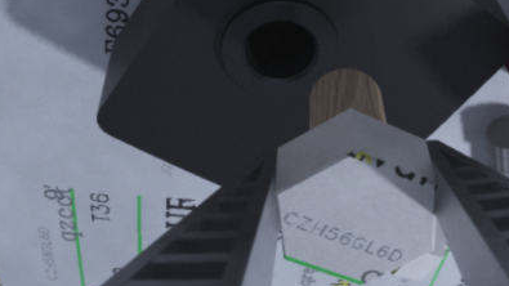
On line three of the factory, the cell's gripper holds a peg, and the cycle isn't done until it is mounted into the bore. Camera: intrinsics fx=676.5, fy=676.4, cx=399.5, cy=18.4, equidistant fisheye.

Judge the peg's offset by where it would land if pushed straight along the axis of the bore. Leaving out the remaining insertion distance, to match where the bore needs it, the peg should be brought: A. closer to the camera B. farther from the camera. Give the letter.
A

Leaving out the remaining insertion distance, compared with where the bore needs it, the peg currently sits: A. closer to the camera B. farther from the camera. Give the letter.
B

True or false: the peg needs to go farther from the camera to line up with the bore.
False

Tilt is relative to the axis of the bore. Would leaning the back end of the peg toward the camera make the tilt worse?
Yes

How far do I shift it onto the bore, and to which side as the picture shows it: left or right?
13.8 mm to the left

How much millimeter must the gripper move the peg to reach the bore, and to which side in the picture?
13.8 mm to the left

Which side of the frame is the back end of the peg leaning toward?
Left
